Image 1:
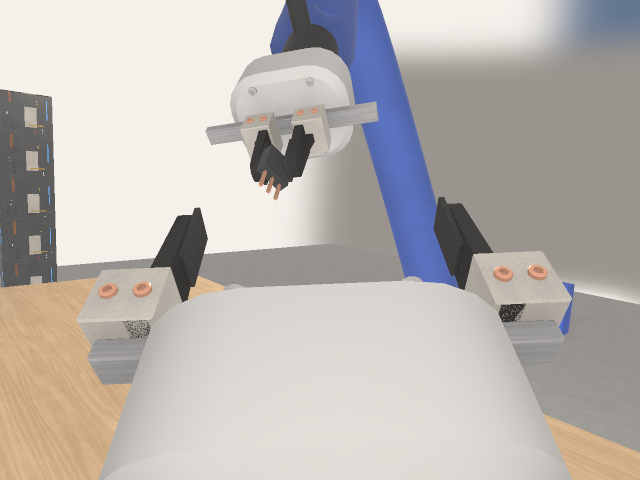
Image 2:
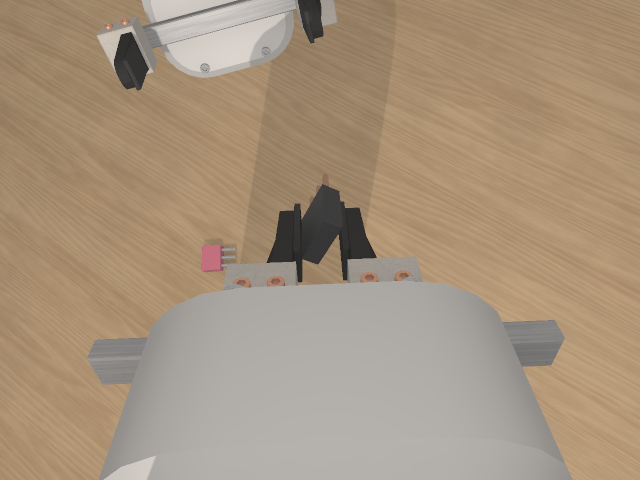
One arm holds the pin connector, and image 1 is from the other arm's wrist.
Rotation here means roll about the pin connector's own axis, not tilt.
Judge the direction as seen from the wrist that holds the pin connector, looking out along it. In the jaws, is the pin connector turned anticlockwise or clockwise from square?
clockwise

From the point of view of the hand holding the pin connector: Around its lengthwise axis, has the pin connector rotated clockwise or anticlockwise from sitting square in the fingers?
clockwise

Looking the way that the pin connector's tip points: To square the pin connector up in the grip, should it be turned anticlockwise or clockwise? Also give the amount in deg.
anticlockwise, 28 degrees

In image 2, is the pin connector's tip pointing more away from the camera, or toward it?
away
